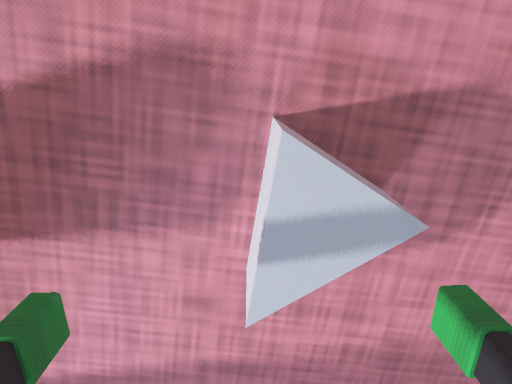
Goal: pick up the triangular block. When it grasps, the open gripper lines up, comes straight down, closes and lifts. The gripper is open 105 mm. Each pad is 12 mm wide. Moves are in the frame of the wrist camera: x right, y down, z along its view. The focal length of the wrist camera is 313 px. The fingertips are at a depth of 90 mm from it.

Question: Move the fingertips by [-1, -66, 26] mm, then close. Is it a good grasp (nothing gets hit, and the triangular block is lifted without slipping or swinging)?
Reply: No

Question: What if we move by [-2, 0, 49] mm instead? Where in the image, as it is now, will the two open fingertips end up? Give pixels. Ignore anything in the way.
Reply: [128, 270] and [365, 266]

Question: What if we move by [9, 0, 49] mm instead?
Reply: [153, 271] and [390, 267]
